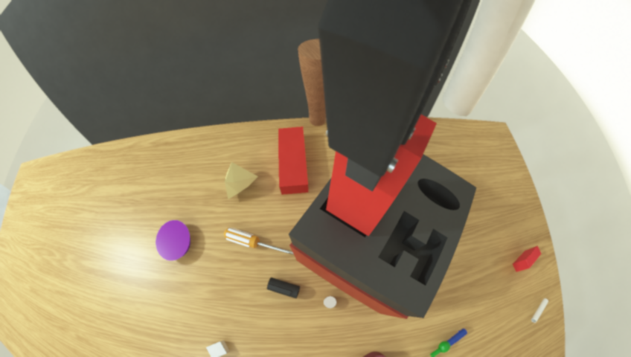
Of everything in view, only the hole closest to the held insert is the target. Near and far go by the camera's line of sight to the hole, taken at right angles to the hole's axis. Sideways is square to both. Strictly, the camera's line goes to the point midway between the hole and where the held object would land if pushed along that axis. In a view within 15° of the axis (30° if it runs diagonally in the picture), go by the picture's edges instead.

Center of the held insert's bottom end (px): [355, 210]
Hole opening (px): [351, 208]
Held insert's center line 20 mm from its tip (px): [360, 199]
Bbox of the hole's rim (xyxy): [319, 181, 383, 237]
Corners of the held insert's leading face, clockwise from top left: [343, 186], [383, 210], [368, 236], [326, 209]
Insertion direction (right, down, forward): [0.00, 0.47, 0.88]
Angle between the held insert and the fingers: 5.6°
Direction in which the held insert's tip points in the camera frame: [-0.03, 0.52, 0.86]
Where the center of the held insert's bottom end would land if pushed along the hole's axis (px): [355, 210]
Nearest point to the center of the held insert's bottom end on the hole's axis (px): [352, 208]
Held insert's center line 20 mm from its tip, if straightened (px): [359, 200]
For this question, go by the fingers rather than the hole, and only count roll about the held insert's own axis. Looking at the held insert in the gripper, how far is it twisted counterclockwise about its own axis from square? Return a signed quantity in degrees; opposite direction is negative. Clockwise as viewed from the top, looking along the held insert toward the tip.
0.0
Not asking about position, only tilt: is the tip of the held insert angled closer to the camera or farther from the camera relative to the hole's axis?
Closer
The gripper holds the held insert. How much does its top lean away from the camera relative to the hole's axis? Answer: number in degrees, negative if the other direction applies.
3.4
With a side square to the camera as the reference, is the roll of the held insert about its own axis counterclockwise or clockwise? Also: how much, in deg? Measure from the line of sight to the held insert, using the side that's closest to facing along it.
9.2° clockwise
